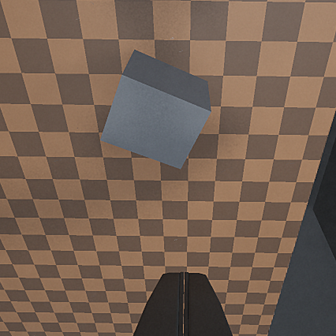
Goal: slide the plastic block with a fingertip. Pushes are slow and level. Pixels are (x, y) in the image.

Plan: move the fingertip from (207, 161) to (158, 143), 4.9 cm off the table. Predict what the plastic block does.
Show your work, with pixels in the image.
In the image, it goes mostly left.
The center of mass is at (157, 108). Projected to the push's height, it's at (154, 122).
The push's line passes below the center of mass.
Pushing left, below the center of mass, turns it clockwise.
Answer: It slides, and turns clockwise by about 25° (seen from above).
